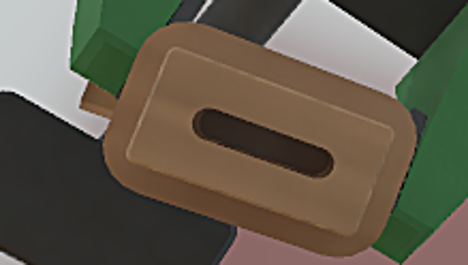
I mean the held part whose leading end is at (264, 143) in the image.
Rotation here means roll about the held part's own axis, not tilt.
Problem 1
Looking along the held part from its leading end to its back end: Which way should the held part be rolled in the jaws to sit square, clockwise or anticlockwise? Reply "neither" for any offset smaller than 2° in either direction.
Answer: clockwise
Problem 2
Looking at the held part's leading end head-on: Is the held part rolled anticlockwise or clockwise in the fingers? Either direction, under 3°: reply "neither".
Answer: anticlockwise
